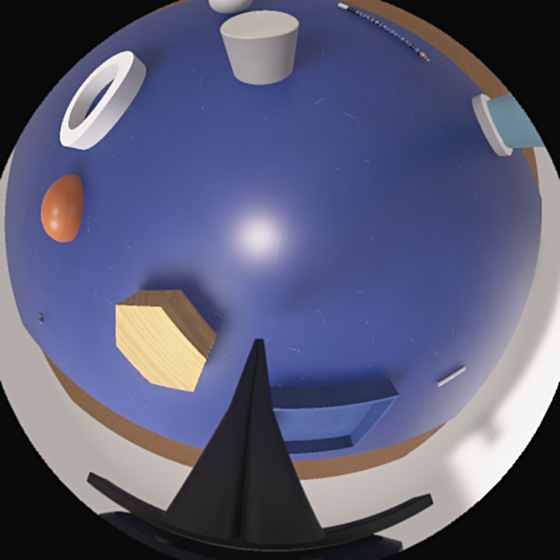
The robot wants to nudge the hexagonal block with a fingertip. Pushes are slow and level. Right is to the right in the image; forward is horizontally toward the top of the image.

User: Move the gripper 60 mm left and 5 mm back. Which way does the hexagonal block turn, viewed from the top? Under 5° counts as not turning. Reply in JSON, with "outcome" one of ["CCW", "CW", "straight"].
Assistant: {"outcome": "straight"}
